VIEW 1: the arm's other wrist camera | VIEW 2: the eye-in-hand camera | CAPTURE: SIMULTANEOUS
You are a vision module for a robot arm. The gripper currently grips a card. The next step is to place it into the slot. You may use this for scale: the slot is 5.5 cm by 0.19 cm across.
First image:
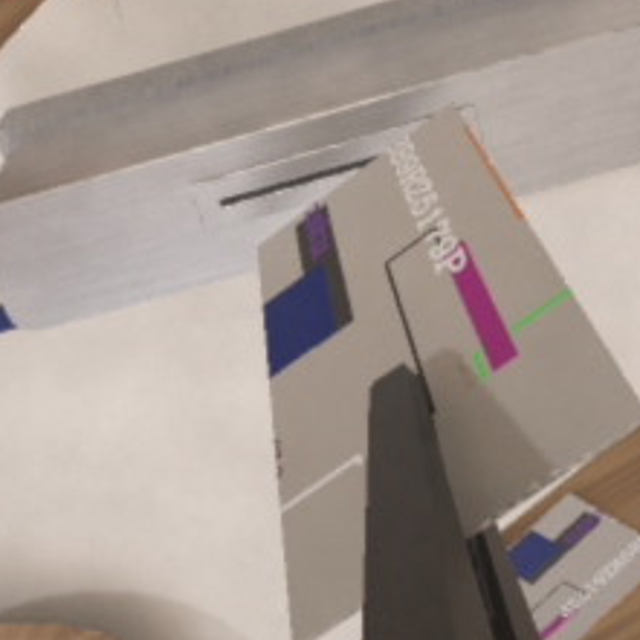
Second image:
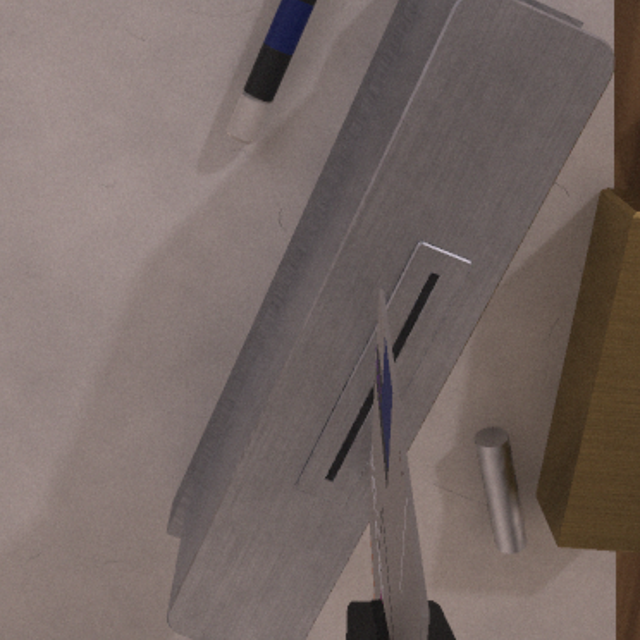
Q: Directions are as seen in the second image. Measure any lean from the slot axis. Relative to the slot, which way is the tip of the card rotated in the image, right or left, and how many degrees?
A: Right, 3 degrees

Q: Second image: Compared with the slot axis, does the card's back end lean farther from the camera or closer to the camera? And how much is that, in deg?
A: Farther, 1°

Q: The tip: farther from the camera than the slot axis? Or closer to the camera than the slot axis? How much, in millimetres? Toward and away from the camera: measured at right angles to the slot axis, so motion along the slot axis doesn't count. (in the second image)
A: Farther, 3 mm

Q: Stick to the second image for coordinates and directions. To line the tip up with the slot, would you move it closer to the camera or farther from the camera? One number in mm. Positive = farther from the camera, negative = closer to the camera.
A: -3

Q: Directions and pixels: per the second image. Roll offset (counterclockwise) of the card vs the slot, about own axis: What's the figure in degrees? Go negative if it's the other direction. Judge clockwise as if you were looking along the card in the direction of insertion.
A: +22
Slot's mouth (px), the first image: [338, 170]
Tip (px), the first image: [354, 176]
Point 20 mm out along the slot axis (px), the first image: [348, 220]
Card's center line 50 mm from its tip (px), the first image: [403, 334]
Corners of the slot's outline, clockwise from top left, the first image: [220, 200], [455, 134], [456, 141], [223, 207]
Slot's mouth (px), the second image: [380, 382]
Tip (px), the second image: [375, 402]
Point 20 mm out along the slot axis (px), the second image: [390, 432]
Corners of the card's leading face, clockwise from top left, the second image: [378, 294], [383, 294], [372, 500], [368, 500]
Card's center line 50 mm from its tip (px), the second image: [391, 571]
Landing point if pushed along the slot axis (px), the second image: [373, 393]
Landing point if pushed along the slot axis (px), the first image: [352, 167]

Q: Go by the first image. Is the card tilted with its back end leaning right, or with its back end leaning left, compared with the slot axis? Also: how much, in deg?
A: Right, 2°
